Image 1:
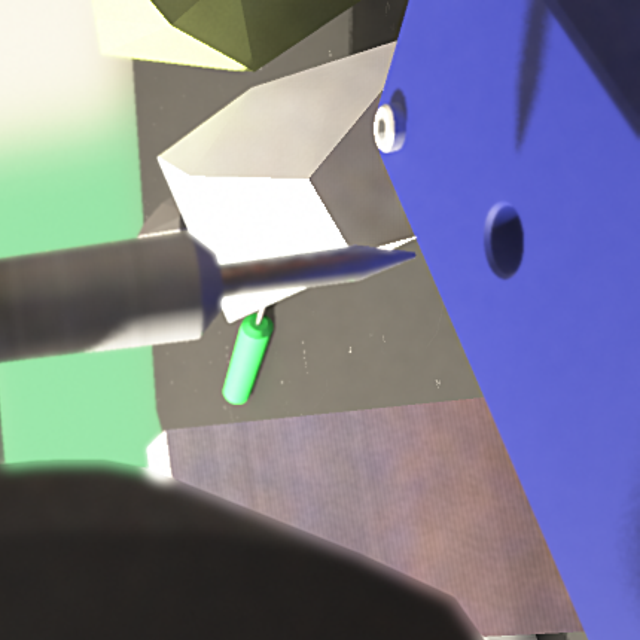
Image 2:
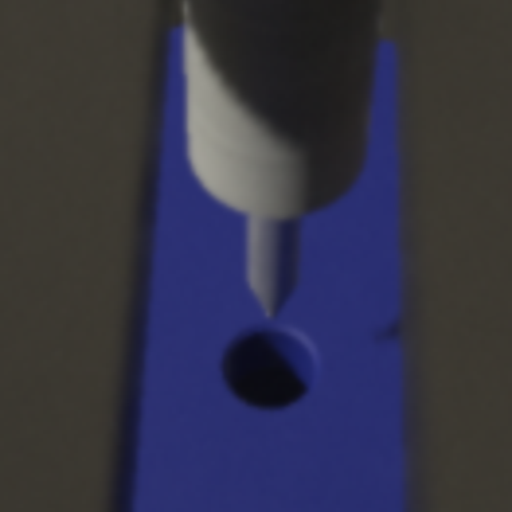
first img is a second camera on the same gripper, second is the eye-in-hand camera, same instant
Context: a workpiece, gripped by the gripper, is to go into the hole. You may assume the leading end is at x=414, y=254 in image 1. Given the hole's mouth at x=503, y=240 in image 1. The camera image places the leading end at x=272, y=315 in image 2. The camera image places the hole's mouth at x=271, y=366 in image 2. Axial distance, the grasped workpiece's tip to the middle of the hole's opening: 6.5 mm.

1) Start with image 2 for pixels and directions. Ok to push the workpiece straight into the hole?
Yes. It's lined up and straight, so push it straight in.
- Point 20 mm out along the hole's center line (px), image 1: x=239, y=276
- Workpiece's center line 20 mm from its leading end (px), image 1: x=160, y=289
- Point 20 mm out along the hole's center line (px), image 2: x=276, y=182
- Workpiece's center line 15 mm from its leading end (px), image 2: x=277, y=169
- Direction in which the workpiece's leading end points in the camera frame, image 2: [-0.01, 0.64, 0.77]
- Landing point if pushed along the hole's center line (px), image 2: x=270, y=369
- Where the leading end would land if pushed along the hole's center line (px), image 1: x=504, y=242
